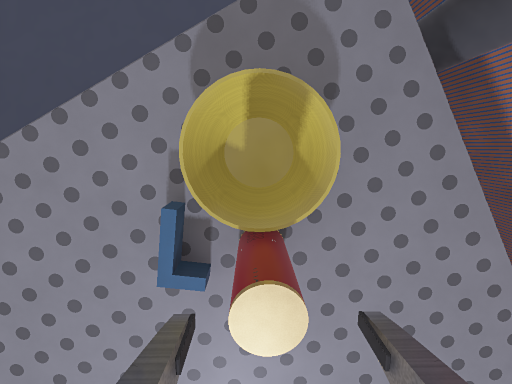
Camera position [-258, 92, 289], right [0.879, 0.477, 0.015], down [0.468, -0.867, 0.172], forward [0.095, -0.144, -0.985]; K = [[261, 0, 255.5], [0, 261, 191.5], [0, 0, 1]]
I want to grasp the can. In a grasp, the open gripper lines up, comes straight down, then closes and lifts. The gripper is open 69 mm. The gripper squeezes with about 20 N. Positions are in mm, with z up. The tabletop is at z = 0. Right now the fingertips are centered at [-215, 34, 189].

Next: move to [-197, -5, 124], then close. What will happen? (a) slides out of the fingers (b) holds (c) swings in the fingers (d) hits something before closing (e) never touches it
b

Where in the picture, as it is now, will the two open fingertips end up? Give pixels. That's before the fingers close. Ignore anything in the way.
[214, 312] and [313, 311]

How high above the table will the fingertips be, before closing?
124 mm
